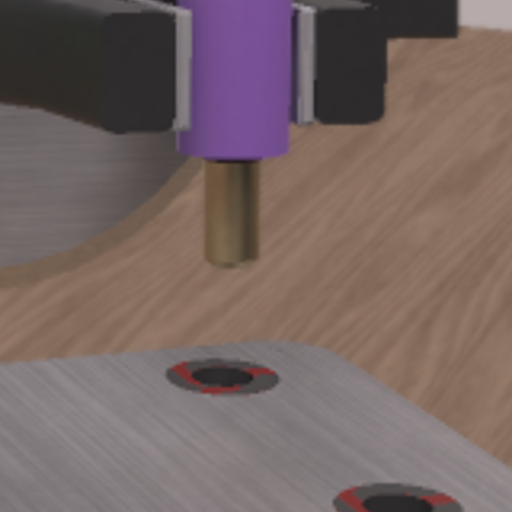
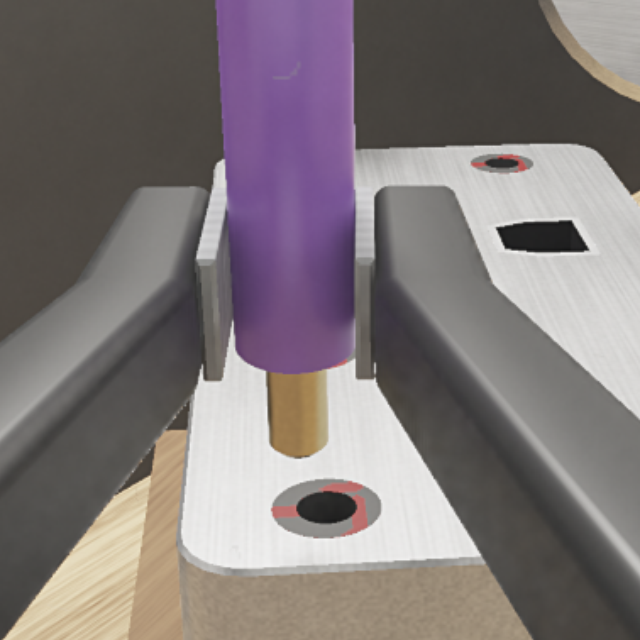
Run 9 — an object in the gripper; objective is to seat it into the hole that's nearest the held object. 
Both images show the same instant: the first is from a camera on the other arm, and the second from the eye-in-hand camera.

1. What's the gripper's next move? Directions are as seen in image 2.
Swing the object's top 5° away from the viewer, pivoting on its tip. Move the object 2 mm to the right and 5 mm away from the viewer. Then push it straight in.
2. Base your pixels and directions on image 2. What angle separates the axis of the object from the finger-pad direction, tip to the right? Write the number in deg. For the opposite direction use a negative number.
0
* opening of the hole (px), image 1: [222, 377]
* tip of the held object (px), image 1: [231, 264]
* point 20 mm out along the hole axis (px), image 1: [232, 170]
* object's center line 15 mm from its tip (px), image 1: [233, 108]
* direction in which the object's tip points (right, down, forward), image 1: [-0.02, 0.98, 0.21]
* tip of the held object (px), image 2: [299, 446]
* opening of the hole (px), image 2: [326, 507]
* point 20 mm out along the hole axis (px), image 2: [322, 319]
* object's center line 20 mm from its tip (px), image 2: [292, 250]
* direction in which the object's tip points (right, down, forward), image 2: [0.00, 0.90, 0.44]
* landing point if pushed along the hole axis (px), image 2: [301, 535]
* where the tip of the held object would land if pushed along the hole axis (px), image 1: [226, 360]
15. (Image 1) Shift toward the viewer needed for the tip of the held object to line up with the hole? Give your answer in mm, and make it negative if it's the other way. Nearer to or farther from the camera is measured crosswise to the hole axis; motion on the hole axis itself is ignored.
5
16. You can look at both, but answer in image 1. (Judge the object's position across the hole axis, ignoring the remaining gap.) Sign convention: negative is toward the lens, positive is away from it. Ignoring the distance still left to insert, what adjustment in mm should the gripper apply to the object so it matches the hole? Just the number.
-5
